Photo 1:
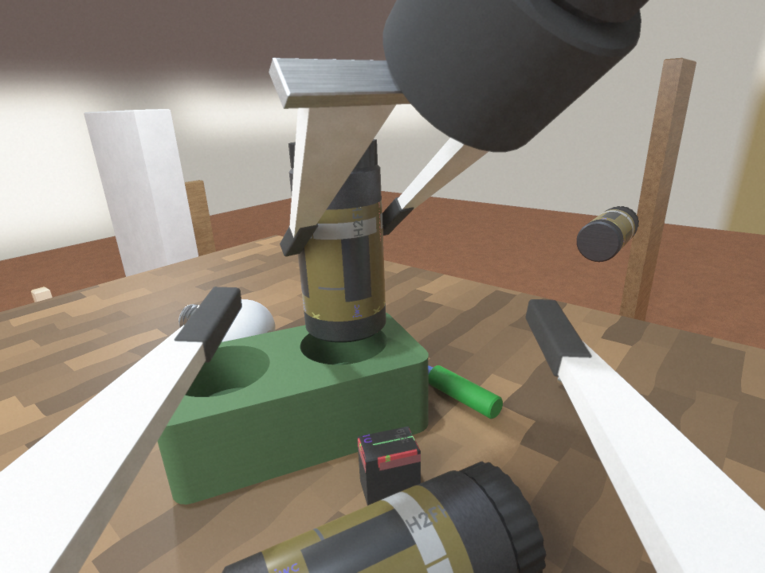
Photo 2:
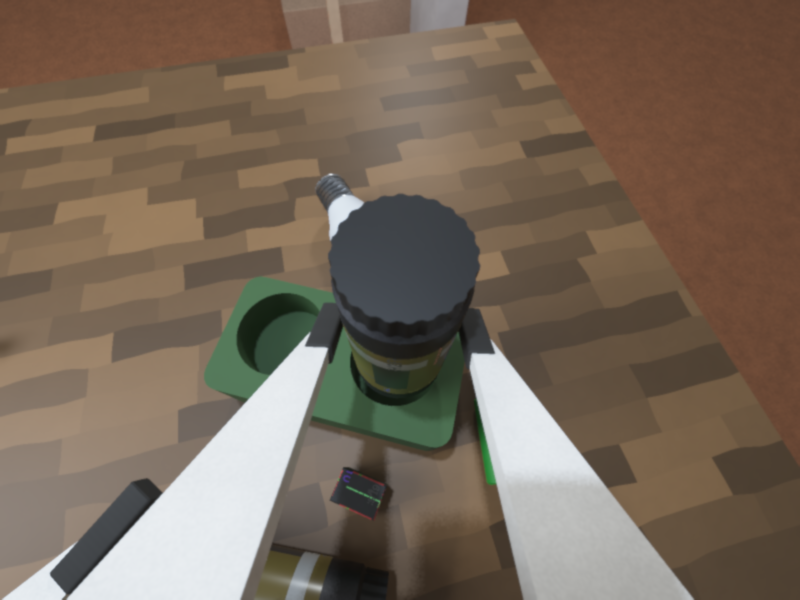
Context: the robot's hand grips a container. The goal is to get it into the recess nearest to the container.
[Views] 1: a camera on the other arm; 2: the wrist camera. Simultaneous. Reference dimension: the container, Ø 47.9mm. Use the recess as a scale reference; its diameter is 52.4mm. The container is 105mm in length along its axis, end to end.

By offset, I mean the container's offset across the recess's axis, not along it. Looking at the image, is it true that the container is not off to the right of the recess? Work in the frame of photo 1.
No
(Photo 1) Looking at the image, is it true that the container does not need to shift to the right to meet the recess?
Yes
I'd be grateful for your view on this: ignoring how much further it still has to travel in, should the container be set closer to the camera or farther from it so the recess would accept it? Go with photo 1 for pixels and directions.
closer
